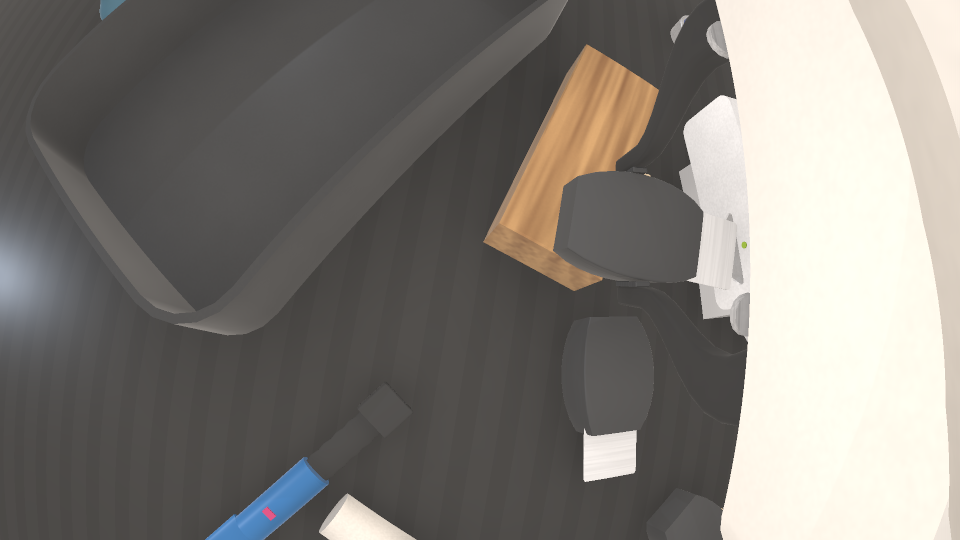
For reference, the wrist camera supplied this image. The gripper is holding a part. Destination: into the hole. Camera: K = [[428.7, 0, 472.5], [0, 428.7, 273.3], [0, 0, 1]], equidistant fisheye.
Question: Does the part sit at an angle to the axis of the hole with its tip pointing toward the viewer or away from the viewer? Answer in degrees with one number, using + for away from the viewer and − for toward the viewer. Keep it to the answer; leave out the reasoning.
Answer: -8

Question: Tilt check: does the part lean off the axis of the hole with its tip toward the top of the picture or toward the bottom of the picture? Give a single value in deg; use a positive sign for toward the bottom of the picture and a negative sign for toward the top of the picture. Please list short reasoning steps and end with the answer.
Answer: Tip at (729, 257)
50 mm back along its center line: (582, 218)
If it were straight, that would be at (589, 256)
The difference has a component of 38.5 px toward the top of the picture
At about 3.94 px/mm, that's 38.5 / 3.94 = 9.8 mm
Its back end leans asin(9.8 / 50) = 11° that way, so its tip points toward the bottom of the picture
So: 11

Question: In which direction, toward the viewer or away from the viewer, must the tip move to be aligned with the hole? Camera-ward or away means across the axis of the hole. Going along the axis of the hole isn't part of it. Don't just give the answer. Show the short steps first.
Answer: Tip at (729, 257), hole at (730, 250)
Gap along the axis ≈ 1.8 mm
Pushed straight in, it lands at (733, 257)
Its miss has a component of 2.8 px toward the viewer
Scale that way ≈ 2.26 px/mm
Offset = 2.8 / 2.26 = 1.2 mm
So: away

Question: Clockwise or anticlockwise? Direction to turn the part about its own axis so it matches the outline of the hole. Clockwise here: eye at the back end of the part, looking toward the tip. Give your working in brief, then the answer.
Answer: Across its tip, its midline runs from (725, 288) to (732, 226)
Matched to the hole, that would run from (729, 287) to (729, 227)
So it's rolled about 11° clockwise
So: anticlockwise
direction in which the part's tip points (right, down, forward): [0.98, 0.19, 0.09]
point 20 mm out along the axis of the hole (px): (684, 249)
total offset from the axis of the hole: 2.4 mm
